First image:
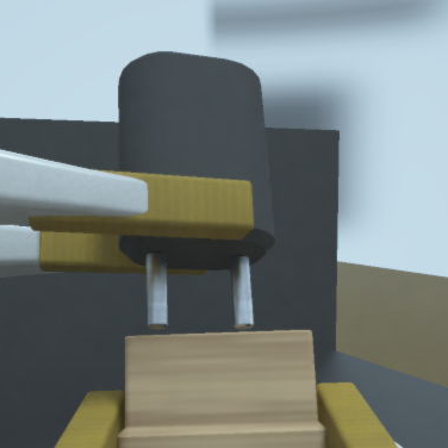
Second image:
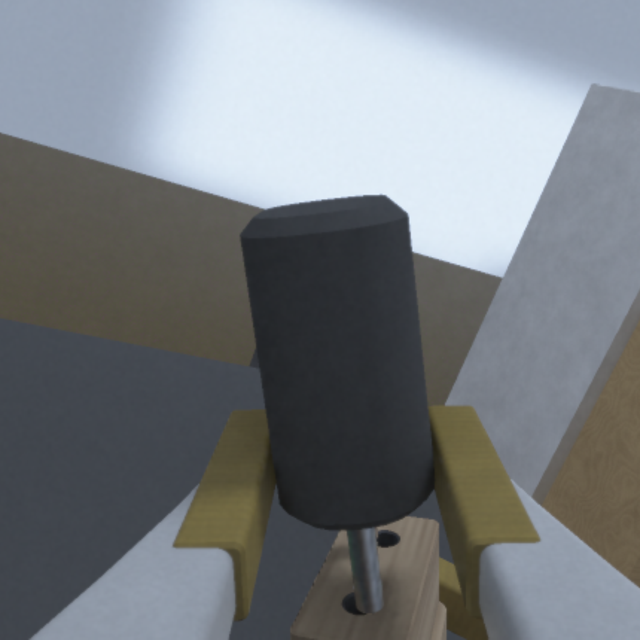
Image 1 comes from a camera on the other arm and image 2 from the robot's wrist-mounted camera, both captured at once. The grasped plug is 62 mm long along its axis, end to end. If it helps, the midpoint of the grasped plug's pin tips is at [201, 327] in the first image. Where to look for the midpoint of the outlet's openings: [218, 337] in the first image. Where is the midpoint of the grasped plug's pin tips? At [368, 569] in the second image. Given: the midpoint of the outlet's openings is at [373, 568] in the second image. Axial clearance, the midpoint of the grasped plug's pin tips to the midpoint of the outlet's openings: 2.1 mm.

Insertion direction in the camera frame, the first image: [0.03, 0.98, -0.19]
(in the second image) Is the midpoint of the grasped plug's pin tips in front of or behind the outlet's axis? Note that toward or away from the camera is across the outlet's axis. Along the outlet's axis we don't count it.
In front
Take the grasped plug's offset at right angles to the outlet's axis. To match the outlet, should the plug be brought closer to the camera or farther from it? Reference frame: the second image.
Farther
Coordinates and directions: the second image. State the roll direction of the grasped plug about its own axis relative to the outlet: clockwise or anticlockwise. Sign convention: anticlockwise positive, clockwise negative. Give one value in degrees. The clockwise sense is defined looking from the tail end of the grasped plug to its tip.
15
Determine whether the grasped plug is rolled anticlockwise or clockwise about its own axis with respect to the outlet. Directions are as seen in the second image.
Anticlockwise
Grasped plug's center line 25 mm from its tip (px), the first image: [196, 220]
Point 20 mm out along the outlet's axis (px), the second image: [371, 461]
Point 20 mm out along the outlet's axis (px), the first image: [215, 246]
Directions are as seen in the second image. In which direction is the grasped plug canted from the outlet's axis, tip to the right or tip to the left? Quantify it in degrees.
5° right
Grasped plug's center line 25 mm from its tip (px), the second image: [351, 430]
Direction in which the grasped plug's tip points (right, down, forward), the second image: [0.12, 0.98, 0.18]
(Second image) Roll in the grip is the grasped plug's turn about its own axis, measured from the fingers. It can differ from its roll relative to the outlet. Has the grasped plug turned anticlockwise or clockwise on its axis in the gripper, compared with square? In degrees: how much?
0°
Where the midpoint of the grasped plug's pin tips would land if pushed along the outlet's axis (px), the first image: [201, 337]
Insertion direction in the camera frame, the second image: [0.03, 0.98, 0.19]
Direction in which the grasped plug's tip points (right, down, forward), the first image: [0.05, 0.96, -0.28]
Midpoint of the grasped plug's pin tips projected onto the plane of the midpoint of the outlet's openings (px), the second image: [368, 580]
